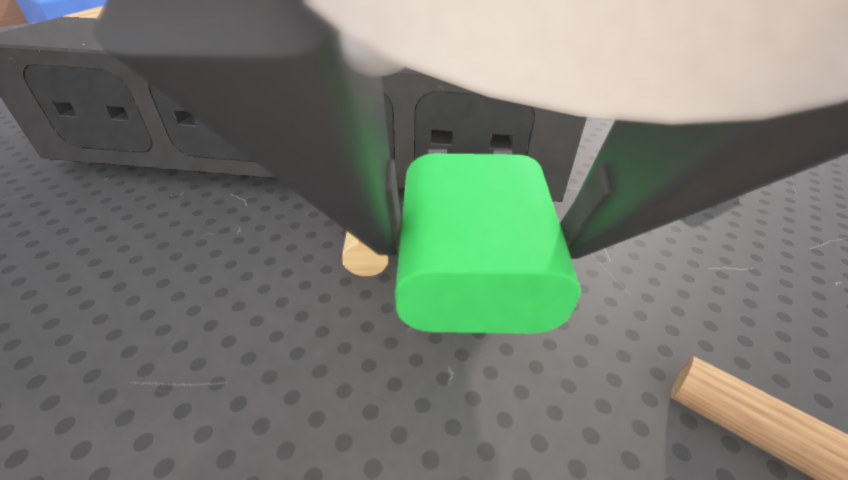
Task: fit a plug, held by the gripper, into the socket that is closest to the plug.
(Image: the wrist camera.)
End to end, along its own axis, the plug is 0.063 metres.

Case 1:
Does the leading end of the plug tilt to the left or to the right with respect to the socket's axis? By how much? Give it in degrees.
5° left

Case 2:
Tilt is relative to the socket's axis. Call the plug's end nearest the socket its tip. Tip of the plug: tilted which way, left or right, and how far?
5° to the left

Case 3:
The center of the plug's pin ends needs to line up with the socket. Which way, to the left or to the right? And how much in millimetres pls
0.3 mm right

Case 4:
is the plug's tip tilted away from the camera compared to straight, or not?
no

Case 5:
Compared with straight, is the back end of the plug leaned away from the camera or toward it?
Away from the camera
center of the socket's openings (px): (471, 139)
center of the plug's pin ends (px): (469, 154)
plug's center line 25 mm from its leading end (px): (474, 200)
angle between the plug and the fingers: 69°
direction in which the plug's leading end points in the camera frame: [0.01, -0.70, 0.72]
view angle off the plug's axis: 33°
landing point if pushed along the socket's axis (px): (470, 139)
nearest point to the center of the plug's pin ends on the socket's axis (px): (470, 154)
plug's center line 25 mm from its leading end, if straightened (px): (467, 194)
